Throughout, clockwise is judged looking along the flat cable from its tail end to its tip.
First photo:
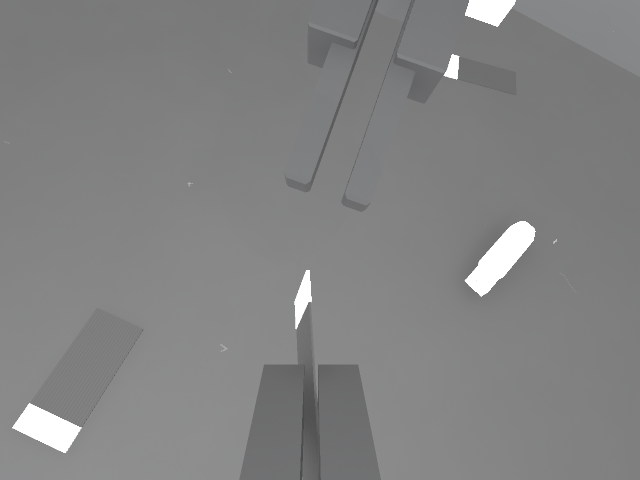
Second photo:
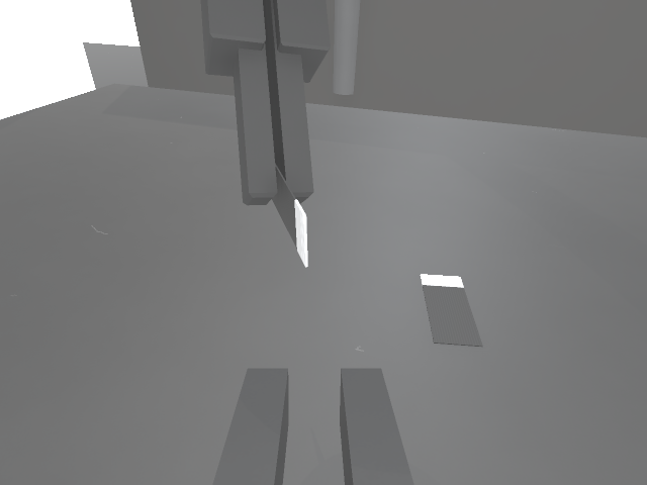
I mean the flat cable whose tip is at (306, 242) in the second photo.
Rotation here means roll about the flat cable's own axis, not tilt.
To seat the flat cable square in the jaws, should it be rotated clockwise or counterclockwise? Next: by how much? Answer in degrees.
10 deg counterclockwise
